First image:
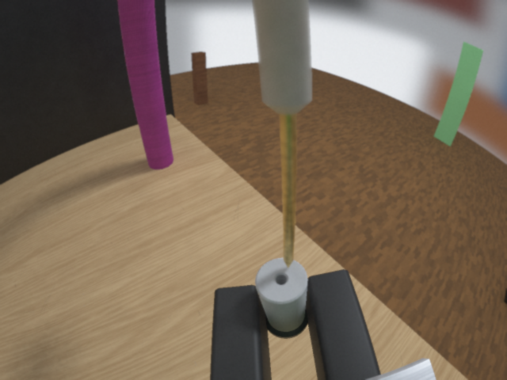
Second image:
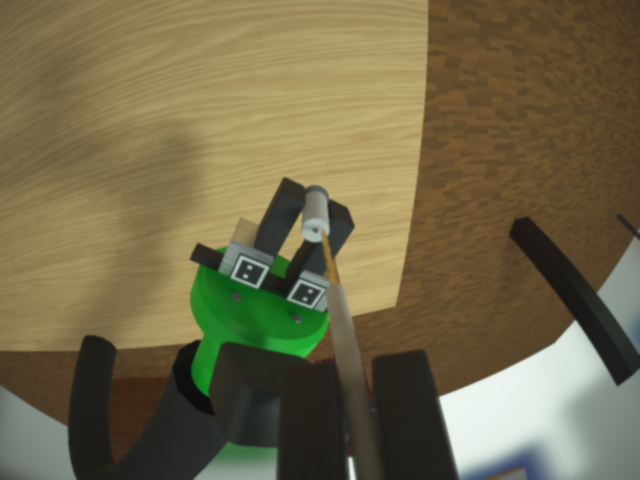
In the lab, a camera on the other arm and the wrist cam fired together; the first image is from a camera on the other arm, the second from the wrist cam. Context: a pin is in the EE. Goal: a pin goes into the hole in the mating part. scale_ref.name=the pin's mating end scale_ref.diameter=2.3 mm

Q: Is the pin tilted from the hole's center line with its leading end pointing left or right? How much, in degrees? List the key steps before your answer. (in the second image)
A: Leading end at [322, 228]
50 mm back along its center line: [340, 319]
If it were straight, that would be at [327, 321]
The difference has a component of 13.0 px right
At about 3.47 px/mm, that's 13.0 / 3.47 = 3.7 mm
Its tail end leans asin(3.7 / 50) = 4° that way, so its leading end points left
Final answer: Left, 4°
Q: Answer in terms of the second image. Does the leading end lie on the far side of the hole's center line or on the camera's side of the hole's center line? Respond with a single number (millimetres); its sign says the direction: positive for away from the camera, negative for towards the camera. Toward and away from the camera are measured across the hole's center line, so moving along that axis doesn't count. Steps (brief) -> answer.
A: The second image: leading end at [322, 228], hole at [315, 230]
The first image: leading end at [288, 267], hole at [281, 279]
Let g be the gap along the axis, d the offset away from the second image's camera, and s the offset to the right in the second image
s ≈ 3.1 mm
In the second image it looks -1.1 mm out along the axis: 0.54 g + 0.84 d - 0.02 s = -1.1
In the first image it looks 2.5 mm out along the axis: 0.45 g - 0.77 d + 0.46 s = 2.5
Solving: g = 0.1 mm, d = -1.3 mm
Final answer: -1.3
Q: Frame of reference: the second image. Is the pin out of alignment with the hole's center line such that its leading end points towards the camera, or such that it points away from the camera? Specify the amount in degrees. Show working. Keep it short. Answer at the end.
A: If it were straight, the pin would be seen about 32° from end-on
It's seen about 32° from end-on
Its tail end leans 32 - 32 = 0°
Final answer: 0°
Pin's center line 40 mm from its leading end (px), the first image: [286, 84]
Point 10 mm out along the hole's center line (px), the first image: [277, 256]
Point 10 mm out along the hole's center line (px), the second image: [315, 244]
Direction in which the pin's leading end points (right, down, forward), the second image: [-0.10, -0.56, 0.82]
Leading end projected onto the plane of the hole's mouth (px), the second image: [322, 228]
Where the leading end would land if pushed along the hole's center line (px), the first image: [288, 267]
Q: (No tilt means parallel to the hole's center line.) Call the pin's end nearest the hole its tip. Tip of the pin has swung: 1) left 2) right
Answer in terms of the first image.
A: 1
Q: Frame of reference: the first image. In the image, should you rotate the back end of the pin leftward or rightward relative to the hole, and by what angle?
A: Leftward, 3°
